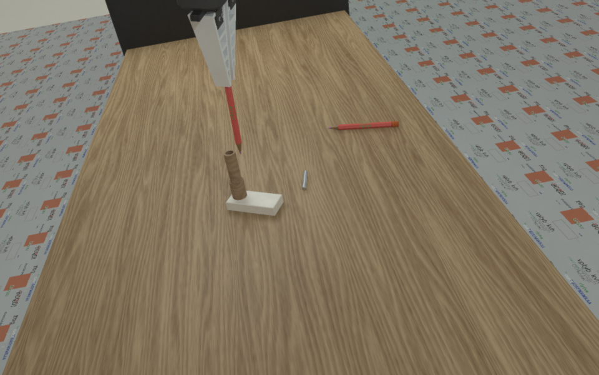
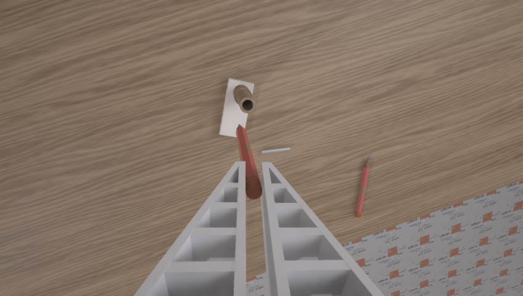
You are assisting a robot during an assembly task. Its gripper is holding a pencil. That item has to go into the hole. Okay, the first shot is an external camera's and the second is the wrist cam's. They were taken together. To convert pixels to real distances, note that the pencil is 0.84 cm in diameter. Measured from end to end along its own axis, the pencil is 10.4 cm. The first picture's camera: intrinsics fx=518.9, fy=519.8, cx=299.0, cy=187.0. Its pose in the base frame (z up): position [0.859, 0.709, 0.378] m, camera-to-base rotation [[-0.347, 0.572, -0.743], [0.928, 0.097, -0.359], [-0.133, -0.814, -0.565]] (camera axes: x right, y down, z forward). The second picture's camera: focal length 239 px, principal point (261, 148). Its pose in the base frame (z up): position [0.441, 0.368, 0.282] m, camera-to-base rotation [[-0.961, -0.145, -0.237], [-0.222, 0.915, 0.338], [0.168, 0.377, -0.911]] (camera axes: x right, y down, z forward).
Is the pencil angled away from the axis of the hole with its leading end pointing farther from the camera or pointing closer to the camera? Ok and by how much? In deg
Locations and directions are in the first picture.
Farther, 1°
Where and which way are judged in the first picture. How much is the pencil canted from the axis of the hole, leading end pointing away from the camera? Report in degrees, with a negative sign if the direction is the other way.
1
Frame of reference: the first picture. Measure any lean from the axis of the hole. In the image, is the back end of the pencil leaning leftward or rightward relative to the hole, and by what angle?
Rightward, 2°
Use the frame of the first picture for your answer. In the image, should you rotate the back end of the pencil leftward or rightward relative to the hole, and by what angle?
Leftward, 2°
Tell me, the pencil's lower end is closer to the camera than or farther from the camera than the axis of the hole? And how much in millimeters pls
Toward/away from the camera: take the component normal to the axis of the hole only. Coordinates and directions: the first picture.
Closer, 13 mm
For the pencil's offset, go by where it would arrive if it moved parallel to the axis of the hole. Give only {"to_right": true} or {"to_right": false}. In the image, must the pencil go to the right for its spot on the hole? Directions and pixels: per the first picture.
{"to_right": false}
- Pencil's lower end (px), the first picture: (240, 154)
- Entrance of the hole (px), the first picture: (229, 152)
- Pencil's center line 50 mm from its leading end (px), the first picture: (233, 115)
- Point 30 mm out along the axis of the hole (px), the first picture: (223, 130)
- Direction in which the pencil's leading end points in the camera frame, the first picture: [0.09, 0.81, 0.58]
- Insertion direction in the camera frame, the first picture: [0.13, 0.81, 0.57]
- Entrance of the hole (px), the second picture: (247, 105)
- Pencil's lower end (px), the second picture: (239, 124)
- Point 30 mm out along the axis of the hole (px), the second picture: (252, 113)
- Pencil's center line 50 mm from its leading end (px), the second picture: (244, 148)
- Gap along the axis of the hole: 2 mm
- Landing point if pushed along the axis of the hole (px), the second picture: (239, 123)
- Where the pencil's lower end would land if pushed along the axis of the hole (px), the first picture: (241, 155)
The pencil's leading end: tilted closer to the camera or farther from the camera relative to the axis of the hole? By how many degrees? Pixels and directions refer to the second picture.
Closer, 2°
